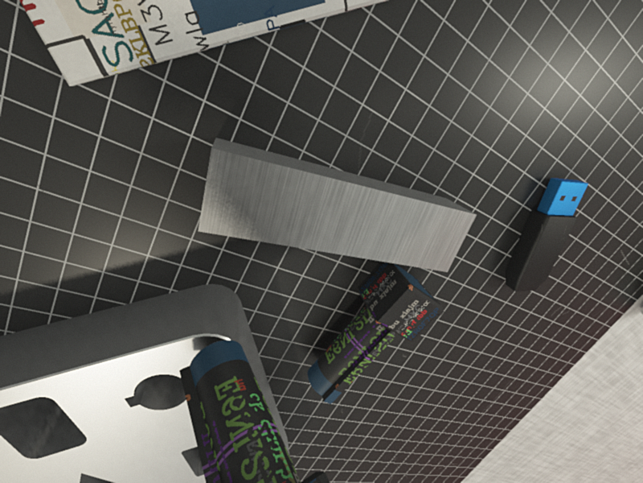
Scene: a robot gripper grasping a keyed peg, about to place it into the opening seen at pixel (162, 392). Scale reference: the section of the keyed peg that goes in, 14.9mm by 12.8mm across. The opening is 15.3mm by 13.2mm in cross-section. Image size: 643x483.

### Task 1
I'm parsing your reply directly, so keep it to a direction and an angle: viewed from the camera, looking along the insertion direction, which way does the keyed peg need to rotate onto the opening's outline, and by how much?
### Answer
counterclockwise 9°
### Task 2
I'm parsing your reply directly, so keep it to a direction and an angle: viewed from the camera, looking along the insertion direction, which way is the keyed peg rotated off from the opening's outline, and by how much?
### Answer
clockwise 9°
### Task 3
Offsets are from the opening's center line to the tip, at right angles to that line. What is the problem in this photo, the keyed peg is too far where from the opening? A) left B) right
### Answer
B
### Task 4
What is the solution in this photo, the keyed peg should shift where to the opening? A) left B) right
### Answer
A
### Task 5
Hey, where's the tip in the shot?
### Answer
(216, 357)
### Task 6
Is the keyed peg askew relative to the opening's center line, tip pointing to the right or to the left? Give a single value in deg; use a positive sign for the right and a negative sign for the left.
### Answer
-20
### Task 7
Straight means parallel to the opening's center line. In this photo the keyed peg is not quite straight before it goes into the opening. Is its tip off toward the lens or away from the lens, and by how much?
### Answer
Toward the lens, 5°
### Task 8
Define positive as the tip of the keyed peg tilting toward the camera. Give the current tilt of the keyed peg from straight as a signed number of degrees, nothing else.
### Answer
5
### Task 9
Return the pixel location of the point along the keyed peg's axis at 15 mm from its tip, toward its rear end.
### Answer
(235, 412)
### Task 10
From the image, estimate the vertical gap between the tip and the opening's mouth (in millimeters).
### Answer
2.1
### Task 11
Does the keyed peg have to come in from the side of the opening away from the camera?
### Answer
No
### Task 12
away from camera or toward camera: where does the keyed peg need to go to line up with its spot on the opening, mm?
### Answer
away from camera, 15.0 mm
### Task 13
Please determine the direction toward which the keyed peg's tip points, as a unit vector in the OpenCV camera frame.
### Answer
[-0.51, -0.52, 0.68]
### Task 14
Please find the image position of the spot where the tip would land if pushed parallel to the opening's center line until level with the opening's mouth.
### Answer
(216, 350)
